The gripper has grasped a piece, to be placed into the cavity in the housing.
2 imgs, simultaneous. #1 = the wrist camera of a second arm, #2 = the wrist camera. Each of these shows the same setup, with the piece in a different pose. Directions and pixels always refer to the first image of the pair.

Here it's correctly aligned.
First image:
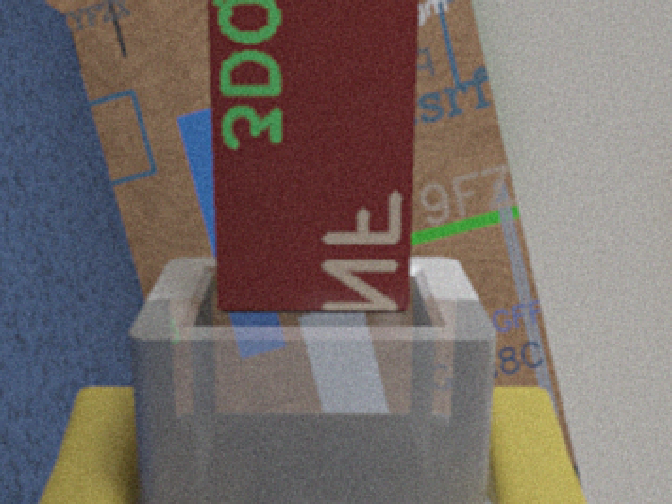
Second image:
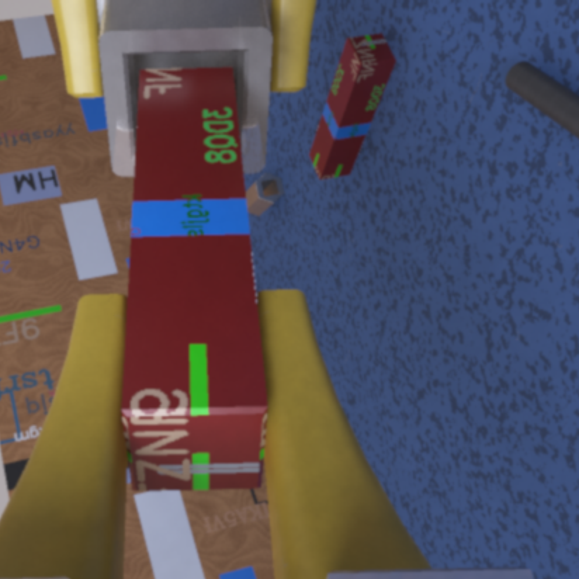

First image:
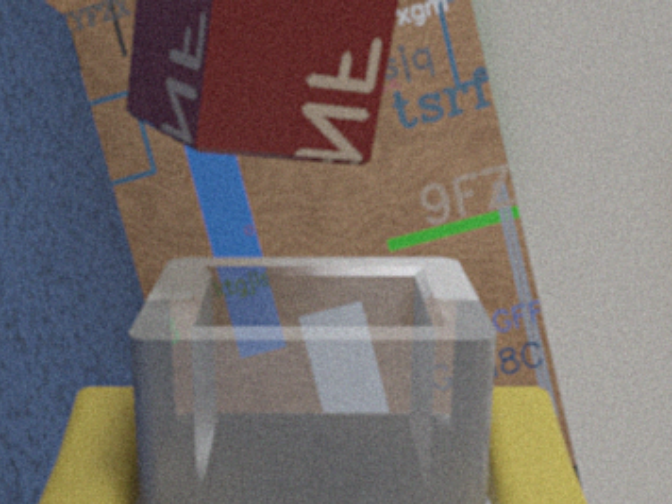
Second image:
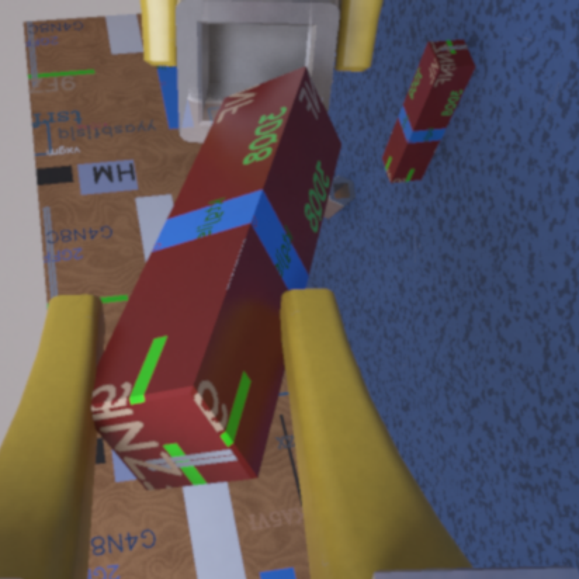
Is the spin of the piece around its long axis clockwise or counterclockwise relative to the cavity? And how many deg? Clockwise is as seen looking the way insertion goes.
counterclockwise, 28.6°
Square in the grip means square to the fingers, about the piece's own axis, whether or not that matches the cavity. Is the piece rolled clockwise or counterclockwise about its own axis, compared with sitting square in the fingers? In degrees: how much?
counterclockwise, 28.3°
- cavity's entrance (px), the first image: (313, 293)
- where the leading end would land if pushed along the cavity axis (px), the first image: (247, 291)
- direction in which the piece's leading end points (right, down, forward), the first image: [-0.16, 0.91, 0.39]
